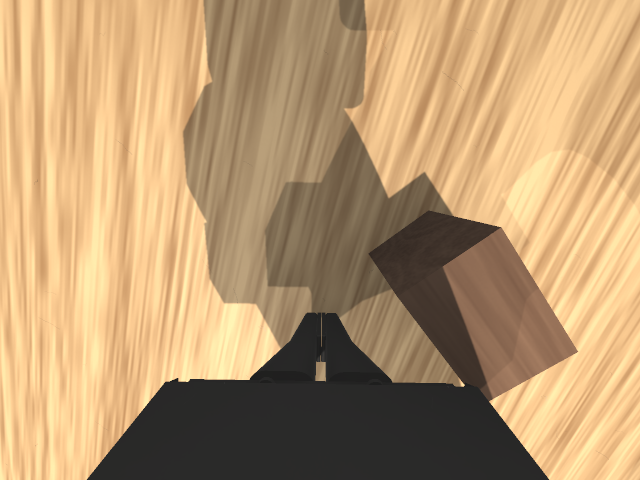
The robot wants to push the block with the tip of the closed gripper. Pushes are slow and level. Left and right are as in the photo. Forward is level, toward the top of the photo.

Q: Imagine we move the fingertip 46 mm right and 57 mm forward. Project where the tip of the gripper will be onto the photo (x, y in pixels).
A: (417, 218)

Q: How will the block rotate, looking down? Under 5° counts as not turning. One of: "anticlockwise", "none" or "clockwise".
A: clockwise

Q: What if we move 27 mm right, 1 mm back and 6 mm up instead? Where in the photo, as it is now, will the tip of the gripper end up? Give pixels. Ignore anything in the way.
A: (374, 331)
